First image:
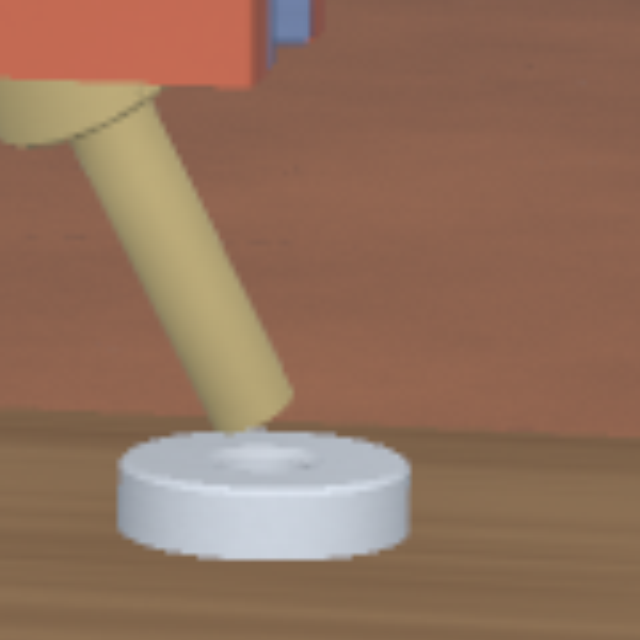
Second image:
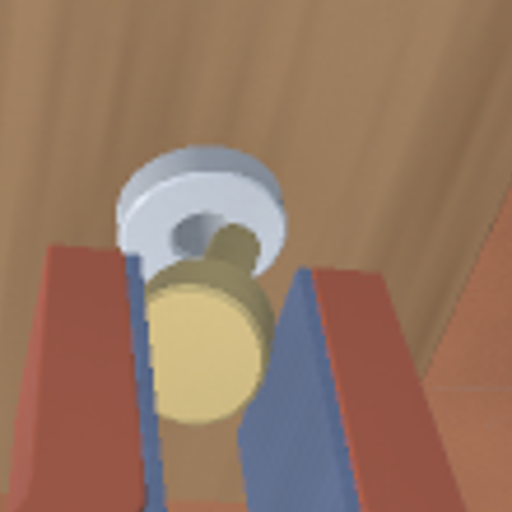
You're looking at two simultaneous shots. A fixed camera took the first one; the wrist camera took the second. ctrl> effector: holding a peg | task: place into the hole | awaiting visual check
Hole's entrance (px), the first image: (264, 458)
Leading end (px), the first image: (253, 408)
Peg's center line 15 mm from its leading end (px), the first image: (148, 198)
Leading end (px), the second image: (234, 248)
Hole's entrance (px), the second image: (203, 238)
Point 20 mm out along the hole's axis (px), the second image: (224, 384)
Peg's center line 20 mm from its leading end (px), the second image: (208, 315)
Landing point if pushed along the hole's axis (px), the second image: (231, 232)
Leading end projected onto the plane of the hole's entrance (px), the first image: (252, 448)
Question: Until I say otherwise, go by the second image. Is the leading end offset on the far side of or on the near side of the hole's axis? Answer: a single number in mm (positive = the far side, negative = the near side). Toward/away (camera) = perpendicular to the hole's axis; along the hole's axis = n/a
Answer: -0.2
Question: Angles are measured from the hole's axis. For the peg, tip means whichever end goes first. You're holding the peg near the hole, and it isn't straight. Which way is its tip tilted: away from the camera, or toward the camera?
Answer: away
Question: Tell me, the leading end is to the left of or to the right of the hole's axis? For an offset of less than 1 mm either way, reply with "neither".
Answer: Right
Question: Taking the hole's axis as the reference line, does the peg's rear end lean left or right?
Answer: Left
